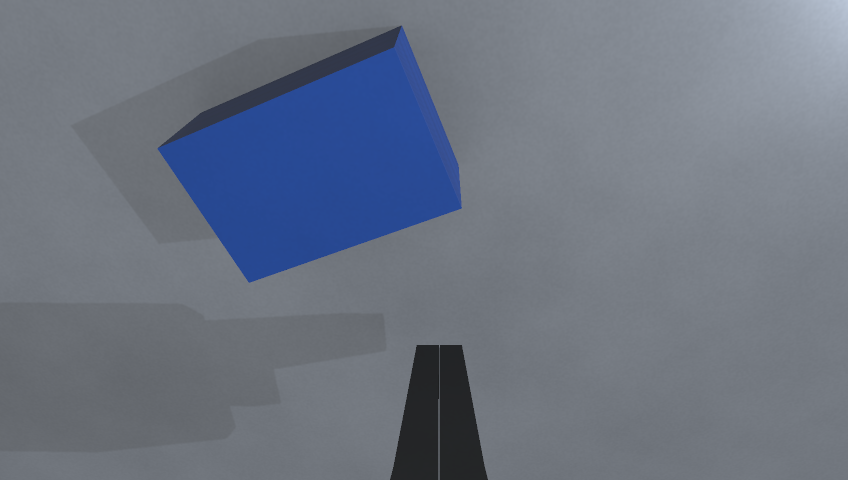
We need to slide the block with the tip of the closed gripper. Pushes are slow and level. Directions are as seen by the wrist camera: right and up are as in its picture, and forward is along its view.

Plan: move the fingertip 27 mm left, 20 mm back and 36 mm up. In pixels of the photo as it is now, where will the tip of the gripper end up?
(297, 197)

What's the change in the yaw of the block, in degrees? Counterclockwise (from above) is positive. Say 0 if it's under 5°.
-27

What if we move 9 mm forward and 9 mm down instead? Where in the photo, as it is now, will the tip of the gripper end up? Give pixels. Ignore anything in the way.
(438, 390)

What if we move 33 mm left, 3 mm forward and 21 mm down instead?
(297, 452)
